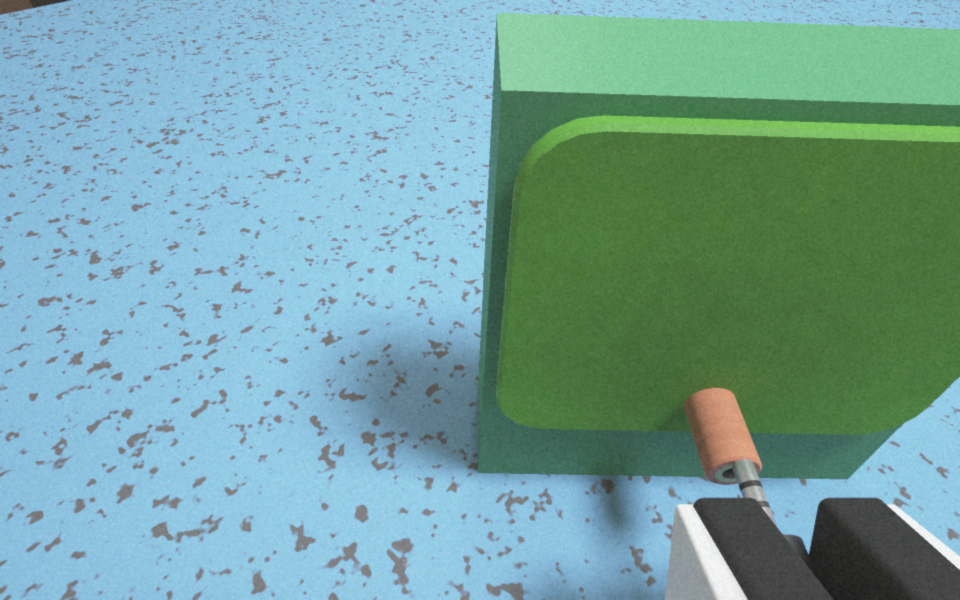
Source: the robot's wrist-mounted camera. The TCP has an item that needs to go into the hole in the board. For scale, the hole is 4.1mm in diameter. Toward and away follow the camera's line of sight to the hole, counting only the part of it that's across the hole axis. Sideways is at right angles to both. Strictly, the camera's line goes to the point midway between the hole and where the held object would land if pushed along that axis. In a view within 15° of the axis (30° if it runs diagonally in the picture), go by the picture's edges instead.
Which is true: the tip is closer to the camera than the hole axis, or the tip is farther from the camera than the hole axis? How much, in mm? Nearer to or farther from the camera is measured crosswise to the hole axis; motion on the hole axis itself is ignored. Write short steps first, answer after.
Tip at (741, 461), hole at (733, 472)
Gap along the axis ≈ 0.2 mm
Pushed straight in, it lands at (740, 460)
Its miss has a component of 10.7 px closer to the camera
Scale that way ≈ 2.74 px/mm
Offset = 10.7 / 2.74 = 3.9 mm
=> 3.9 mm closer
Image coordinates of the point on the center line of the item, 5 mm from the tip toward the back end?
(751, 489)
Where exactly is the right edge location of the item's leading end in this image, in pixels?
(748, 459)
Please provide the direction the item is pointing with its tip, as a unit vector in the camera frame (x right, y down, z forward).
[-0.02, -0.73, 0.69]
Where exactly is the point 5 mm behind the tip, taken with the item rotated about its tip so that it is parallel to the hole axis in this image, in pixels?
(751, 488)
